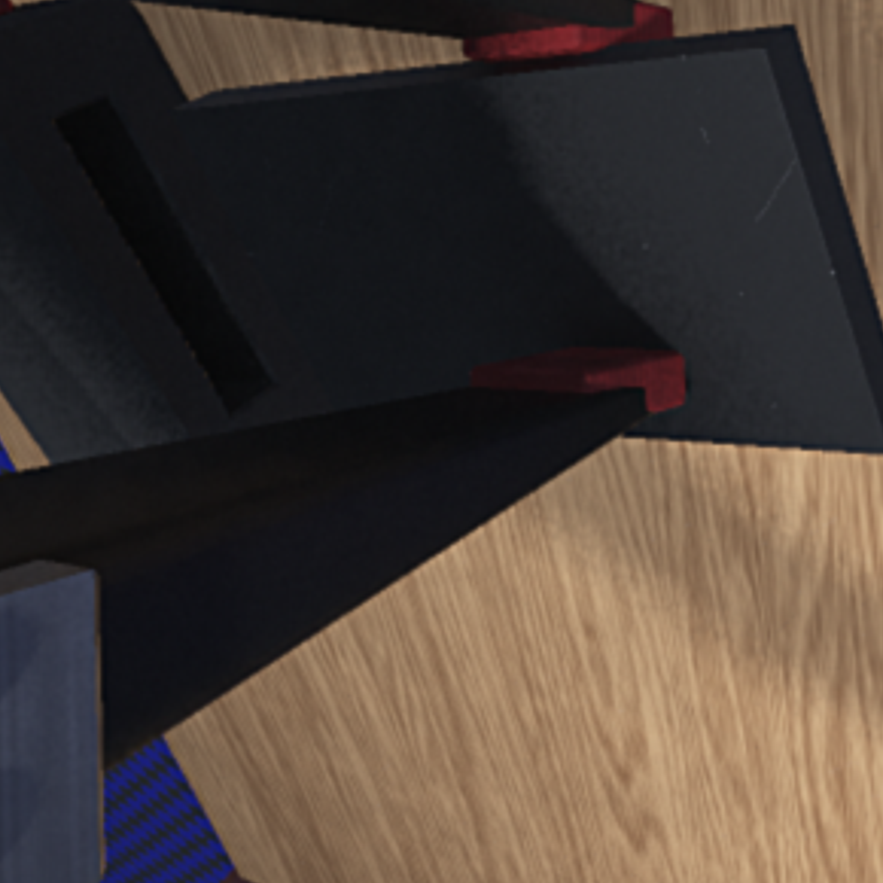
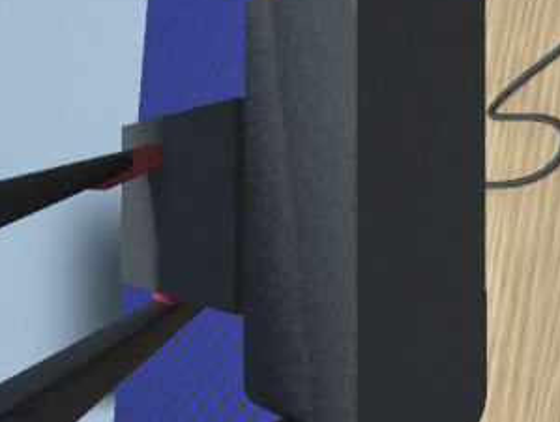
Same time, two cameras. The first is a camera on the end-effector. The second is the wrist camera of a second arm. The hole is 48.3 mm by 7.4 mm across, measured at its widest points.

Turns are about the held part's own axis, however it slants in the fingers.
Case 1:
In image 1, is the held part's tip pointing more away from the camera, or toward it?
Away

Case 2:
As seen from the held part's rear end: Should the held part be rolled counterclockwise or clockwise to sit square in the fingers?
Clockwise

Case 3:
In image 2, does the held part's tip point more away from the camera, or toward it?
Toward
